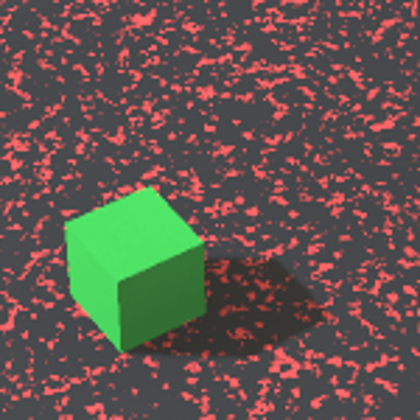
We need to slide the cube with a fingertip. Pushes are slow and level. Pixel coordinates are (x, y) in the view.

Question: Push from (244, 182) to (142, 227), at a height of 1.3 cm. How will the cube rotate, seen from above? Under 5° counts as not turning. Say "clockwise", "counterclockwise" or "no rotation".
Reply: counterclockwise
